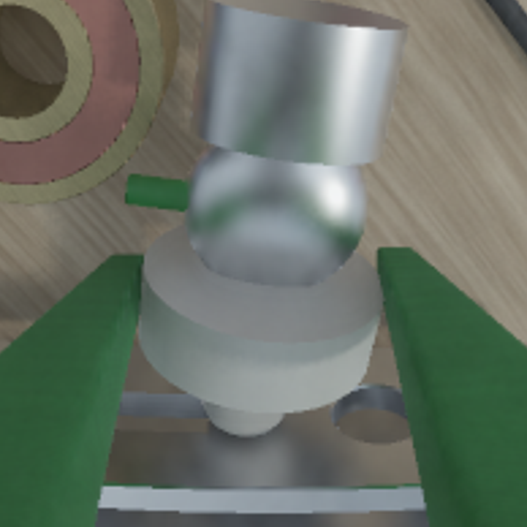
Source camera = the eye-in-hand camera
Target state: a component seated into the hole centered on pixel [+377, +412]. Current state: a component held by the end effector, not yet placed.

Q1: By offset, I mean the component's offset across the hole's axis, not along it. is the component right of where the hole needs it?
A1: no

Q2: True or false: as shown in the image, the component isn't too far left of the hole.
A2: False

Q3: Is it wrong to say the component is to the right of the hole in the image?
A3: Yes

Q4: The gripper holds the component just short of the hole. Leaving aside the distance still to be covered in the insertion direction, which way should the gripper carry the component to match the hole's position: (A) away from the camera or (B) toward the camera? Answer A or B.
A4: A

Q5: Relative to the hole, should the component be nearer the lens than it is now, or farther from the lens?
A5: Farther

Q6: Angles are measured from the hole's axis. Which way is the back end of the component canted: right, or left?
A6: It's canted right.

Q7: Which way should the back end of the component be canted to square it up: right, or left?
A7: It should be canted left.
